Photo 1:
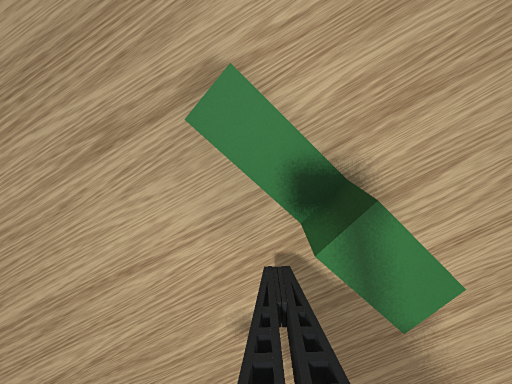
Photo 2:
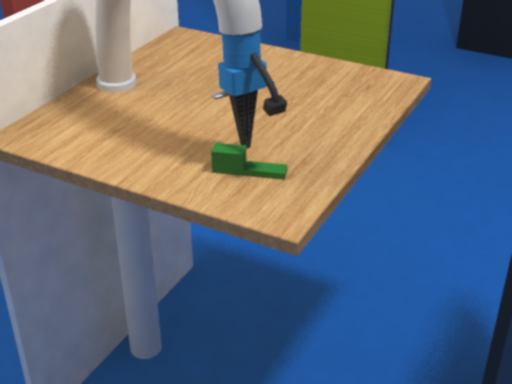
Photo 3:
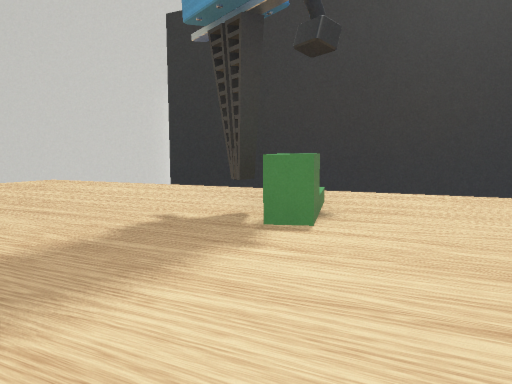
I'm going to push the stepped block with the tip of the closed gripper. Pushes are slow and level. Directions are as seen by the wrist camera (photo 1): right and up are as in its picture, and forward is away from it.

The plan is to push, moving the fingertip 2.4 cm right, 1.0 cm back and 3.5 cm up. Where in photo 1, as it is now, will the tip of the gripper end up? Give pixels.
(328, 212)

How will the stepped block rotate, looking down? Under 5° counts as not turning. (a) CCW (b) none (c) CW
c
